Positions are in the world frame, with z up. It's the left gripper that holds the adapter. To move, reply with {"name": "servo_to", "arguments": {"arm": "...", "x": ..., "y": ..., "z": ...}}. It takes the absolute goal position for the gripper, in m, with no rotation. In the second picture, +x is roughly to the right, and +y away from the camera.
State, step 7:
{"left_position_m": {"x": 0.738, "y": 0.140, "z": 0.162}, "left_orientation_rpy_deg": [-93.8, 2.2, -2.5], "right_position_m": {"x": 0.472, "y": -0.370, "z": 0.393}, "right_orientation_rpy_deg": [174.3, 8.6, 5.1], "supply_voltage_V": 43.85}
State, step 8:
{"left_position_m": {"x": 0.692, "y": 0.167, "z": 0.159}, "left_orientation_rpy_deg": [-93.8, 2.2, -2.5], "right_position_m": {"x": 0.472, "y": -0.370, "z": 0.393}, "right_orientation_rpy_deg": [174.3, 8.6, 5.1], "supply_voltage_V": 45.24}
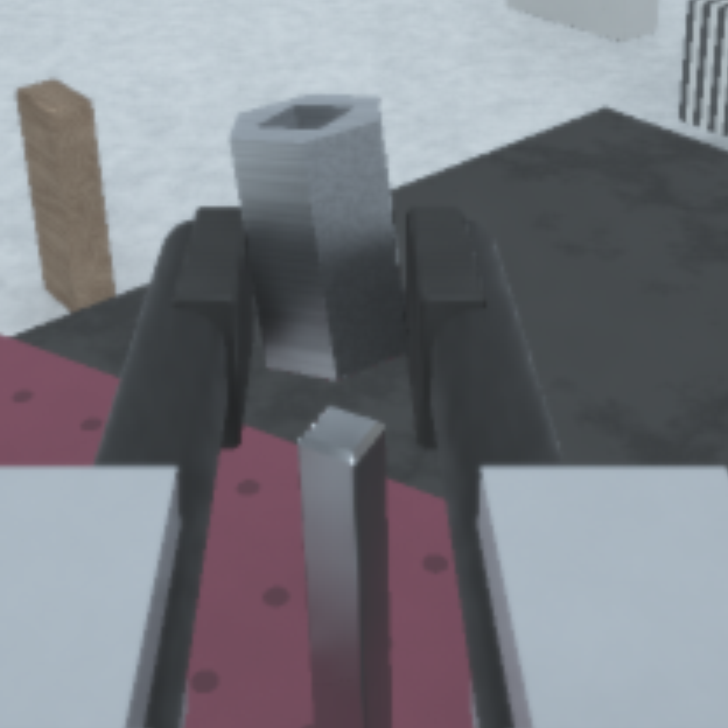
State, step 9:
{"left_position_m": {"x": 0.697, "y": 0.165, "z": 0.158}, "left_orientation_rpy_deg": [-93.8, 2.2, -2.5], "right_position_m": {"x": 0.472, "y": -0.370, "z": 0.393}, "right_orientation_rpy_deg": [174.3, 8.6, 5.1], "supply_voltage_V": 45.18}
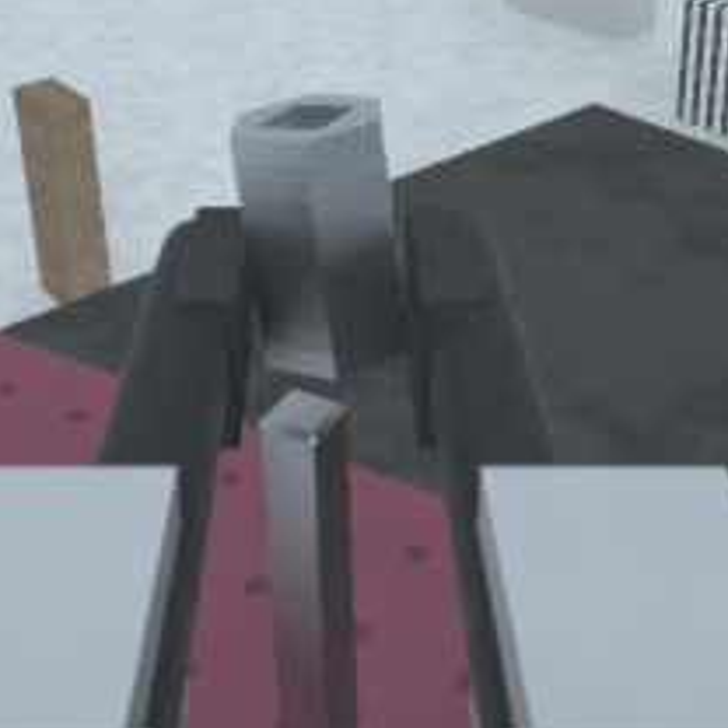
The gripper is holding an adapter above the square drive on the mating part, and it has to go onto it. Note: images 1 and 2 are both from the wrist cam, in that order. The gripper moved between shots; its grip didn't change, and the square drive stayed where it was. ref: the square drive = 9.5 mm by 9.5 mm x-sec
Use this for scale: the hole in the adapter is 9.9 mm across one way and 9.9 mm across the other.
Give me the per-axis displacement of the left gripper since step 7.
{"x": -0.041, "y": 0.025, "z": -0.004}

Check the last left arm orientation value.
[-93.8, 2.2, -2.5]
